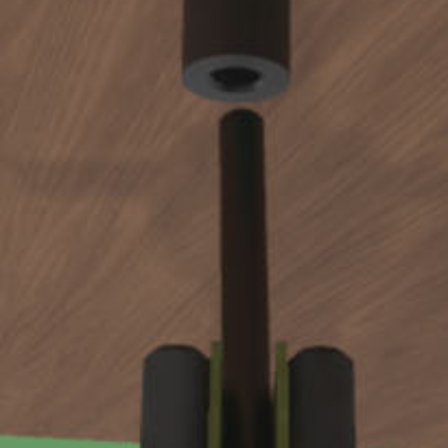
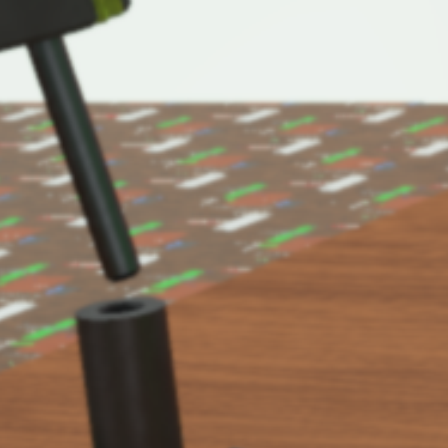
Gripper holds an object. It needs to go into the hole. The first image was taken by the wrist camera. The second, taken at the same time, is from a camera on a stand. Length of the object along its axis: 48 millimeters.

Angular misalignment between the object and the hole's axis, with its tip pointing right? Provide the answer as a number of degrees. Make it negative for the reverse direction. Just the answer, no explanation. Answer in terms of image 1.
-1

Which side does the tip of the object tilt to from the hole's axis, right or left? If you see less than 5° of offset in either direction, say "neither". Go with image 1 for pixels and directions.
neither

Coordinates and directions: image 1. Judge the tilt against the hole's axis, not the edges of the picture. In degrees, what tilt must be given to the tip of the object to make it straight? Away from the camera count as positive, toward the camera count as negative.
-13°

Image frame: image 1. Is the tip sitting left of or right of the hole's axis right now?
right

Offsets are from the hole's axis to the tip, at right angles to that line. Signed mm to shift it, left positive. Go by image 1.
0.6 mm

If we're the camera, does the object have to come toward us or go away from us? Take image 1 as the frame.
toward us

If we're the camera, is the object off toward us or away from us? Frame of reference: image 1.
away from us
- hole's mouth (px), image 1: (235, 80)
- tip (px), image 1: (241, 116)
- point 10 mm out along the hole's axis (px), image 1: (235, 167)
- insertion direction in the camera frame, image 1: [0.00, -0.99, 0.15]
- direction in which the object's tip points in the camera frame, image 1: [-0.03, -0.93, 0.37]
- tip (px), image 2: (125, 278)
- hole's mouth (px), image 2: (120, 308)
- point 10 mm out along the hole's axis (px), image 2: (110, 233)
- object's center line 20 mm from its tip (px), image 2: (75, 132)
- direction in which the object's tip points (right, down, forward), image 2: [0.30, 0.94, 0.17]
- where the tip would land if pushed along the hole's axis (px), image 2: (129, 306)
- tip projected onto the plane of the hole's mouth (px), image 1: (241, 84)

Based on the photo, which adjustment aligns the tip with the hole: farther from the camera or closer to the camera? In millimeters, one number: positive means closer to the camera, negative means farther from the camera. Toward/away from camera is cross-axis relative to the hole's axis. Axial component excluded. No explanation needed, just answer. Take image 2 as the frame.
0.2
